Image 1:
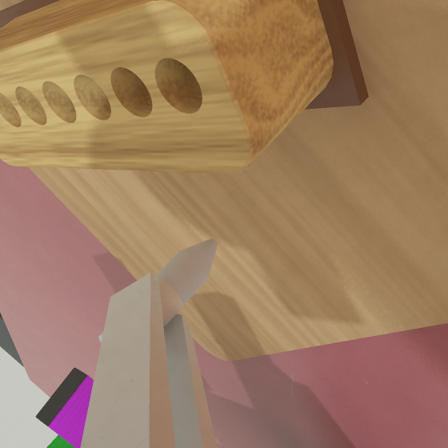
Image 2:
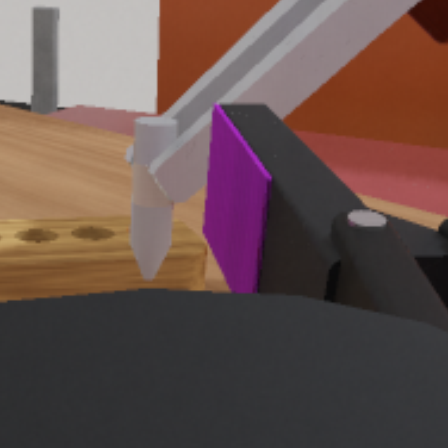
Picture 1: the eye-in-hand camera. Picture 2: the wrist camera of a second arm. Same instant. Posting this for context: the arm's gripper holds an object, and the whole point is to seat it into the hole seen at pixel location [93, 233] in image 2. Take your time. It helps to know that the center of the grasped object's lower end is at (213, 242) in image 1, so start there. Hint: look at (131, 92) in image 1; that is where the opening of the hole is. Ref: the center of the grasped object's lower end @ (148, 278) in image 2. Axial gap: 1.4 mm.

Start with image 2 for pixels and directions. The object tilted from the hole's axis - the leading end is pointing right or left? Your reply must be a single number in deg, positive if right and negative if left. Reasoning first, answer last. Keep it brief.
Leading end at (148, 278)
30 mm back along its center line: (155, 152)
If it were straight, that would be at (154, 151)
The difference has a component of 0.7 px right
At about 4.47 px/mm, that's 0.7 / 4.47 = 0.2 mm
Its rear end leans asin(0.2 / 30) = 0° that way
=> 0

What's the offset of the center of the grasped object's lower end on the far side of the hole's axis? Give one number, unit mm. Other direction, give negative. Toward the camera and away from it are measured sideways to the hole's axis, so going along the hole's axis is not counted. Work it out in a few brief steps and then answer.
Image 2: leading end at (148, 278), hole at (93, 233)
Image 1: leading end at (213, 242), hole at (131, 92)
Let g be the gap along the axis, d the offset away from image 2's camera, and s the offset to the right in image 2
s ≈ 14.2 mm
In image 2 it looks -10.1 mm out along the axis: 0.95 g + 0.3 d - 0.01 s = -10.1
In image 1 it looks 39.3 mm across the axis (down is positive): -0.84 d + 0.54 s = 39.3
Solving: g = 1.4 mm, d = -37.7 mm
=> -37.7

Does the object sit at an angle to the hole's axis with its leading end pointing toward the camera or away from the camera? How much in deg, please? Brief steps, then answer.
If it were straight, the object would be seen about 70° from end-on
It's seen about 69° from end-on
Its rear end leans 70 - 69 = 1° toward the camera, so its leading end points away from the camera
=> Away, 1 degree

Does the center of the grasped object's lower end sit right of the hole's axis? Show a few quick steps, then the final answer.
Leading end at (148, 278), hole at (93, 233)
Gap along the axis ≈ 1.4 mm
Pushed straight in, it lands at (148, 284)
Its miss has a component of 56.8 px right
Scale that way ≈ 3.99 px/mm
Offset = 56.8 / 3.99 = 14.2 mm
=> Yes
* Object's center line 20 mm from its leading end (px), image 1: (162, 298)
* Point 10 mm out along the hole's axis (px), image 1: (99, 119)
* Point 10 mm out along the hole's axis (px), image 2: (94, 197)
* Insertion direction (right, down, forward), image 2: [-0.01, 0.98, 0.22]
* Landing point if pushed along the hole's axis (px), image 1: (217, 238)
